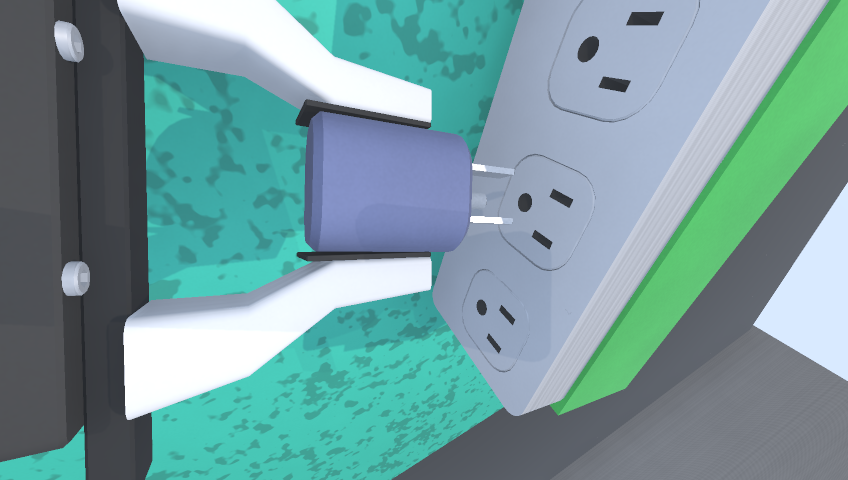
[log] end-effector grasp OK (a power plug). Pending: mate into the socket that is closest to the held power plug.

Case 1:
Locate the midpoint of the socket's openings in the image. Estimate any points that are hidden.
(538, 211)
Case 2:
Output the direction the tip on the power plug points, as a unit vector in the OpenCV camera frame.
[0.92, 0.02, 0.40]
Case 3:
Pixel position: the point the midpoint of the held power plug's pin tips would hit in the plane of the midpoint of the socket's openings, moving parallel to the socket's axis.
(524, 201)
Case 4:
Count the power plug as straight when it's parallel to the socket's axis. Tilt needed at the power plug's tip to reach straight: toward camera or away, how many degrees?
Away, 5.6°
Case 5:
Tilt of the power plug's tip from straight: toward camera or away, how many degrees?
Toward, 5.6°
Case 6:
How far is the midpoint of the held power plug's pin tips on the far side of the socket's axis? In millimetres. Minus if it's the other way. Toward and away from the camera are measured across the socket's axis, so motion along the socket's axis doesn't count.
5.5
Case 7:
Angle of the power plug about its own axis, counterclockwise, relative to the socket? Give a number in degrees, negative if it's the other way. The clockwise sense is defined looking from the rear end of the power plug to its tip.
29.1
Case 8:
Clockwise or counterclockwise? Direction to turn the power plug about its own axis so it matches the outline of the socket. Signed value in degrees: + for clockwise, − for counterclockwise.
29.1
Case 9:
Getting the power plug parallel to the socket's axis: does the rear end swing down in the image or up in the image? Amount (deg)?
Down, 0.9 degrees
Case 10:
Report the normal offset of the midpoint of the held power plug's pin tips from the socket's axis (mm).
6.0 mm
